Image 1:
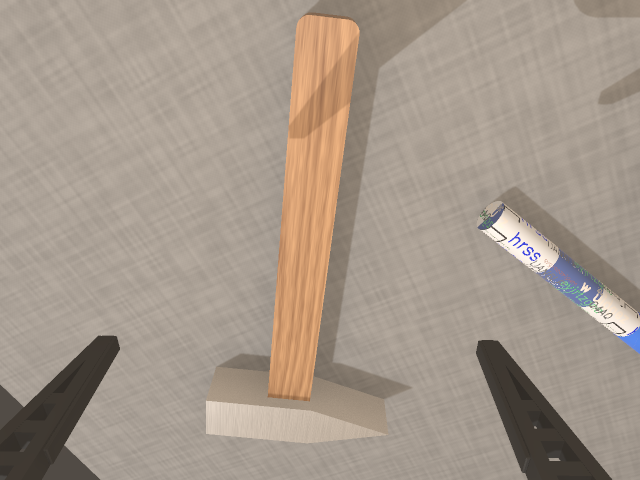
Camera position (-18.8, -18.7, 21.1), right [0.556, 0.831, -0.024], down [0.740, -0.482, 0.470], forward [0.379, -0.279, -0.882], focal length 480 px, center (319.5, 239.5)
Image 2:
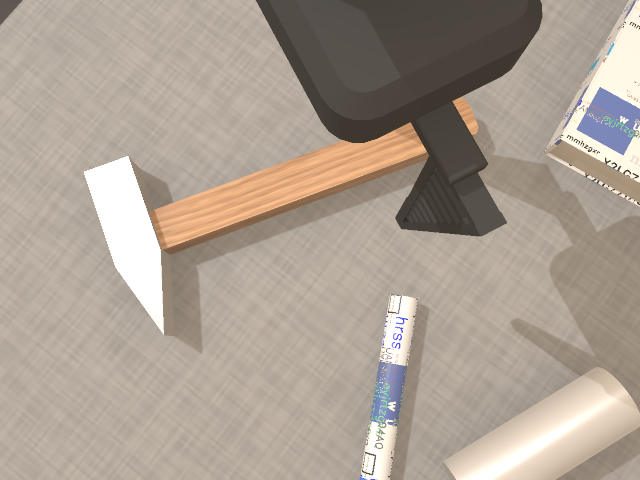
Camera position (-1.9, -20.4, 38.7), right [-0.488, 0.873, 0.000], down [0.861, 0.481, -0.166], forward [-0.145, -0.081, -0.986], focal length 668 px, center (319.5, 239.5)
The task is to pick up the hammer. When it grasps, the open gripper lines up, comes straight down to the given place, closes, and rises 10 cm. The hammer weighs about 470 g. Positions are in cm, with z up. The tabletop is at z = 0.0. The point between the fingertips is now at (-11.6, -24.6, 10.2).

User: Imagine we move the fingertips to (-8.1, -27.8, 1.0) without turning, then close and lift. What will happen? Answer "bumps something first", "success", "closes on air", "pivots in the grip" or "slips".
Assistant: pivots in the grip

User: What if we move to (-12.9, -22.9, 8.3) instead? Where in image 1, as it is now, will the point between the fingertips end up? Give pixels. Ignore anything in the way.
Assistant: (321, 252)
